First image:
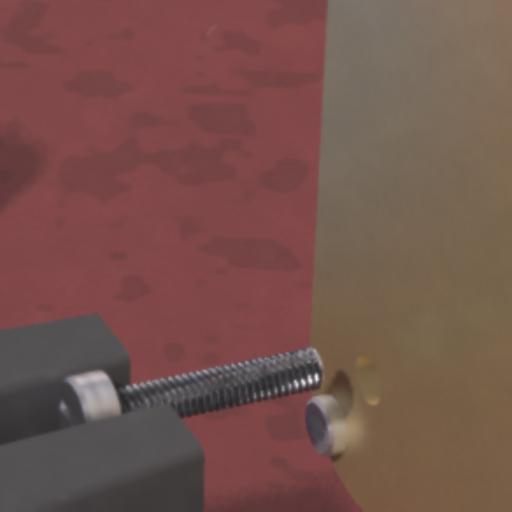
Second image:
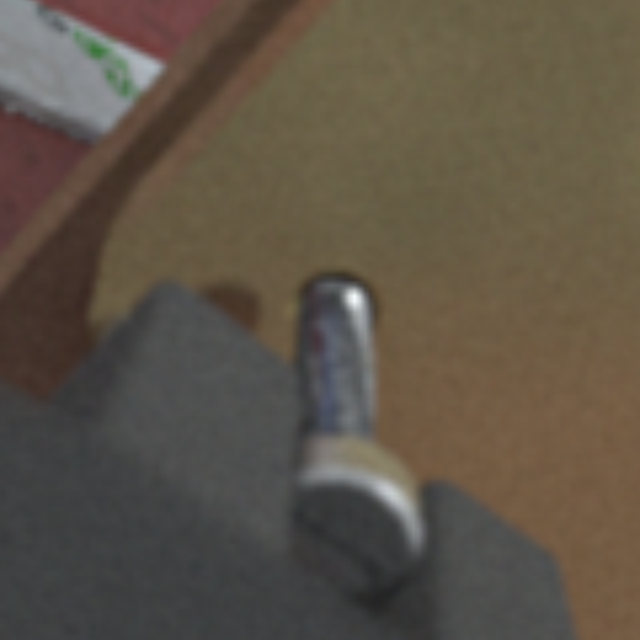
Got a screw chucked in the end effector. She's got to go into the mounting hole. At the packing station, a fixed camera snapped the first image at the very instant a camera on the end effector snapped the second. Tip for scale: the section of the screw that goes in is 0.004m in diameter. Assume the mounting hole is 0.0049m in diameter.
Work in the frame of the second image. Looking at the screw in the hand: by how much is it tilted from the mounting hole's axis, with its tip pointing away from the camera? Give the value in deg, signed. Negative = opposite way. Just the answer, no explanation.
1
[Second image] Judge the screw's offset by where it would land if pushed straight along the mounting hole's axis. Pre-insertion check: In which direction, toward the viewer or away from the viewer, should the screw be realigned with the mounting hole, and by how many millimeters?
Away from the viewer, 2.1 mm
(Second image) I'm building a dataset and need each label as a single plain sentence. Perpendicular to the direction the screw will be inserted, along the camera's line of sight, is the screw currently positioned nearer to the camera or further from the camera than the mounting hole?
It is positioned nearer to the camera.
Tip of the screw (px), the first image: (315, 367)
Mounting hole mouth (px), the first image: (368, 379)
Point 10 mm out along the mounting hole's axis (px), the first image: (270, 403)
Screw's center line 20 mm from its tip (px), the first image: (113, 411)
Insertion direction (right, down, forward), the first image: [0.89, -0.16, 0.42]
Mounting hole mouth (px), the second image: (335, 311)
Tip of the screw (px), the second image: (333, 315)
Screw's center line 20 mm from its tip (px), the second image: (333, 502)
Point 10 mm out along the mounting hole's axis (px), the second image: (332, 396)
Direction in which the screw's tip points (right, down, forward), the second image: [-0.02, -0.21, 0.98]
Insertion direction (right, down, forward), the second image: [-0.01, -0.23, 0.97]
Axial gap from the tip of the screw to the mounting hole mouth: 4.8 mm
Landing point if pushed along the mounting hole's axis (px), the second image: (334, 276)
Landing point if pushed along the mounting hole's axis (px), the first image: (362, 356)
